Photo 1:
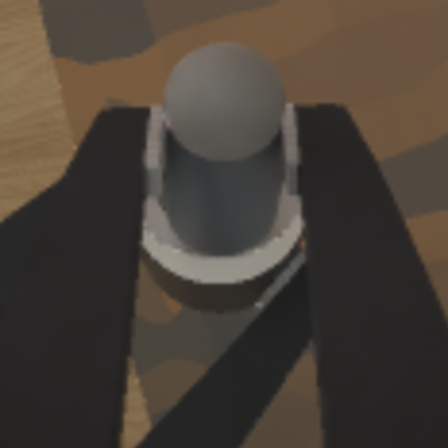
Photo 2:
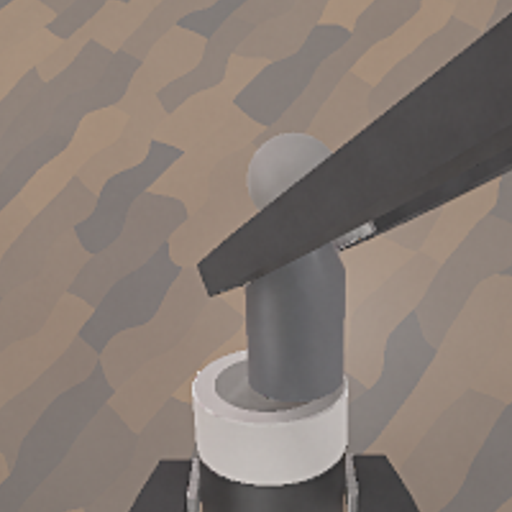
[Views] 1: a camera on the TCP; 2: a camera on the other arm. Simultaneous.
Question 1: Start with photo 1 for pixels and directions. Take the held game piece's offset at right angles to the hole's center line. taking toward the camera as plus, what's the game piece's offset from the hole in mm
+6.3 mm
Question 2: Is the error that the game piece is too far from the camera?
No
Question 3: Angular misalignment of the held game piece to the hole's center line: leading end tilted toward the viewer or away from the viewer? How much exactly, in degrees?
toward, 1°
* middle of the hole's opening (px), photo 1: [217, 175]
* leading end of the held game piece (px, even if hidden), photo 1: [221, 206]
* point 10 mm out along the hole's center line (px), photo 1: [216, 149]
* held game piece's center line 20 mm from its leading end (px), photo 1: [223, 152]
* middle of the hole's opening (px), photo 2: [269, 382]
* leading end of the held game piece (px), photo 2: [295, 380]
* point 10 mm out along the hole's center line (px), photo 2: [268, 332]
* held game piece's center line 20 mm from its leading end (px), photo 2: [295, 272]
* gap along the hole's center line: 2.9 mm
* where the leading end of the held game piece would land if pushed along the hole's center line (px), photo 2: [295, 394]
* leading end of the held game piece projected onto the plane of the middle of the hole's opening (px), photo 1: [222, 213]
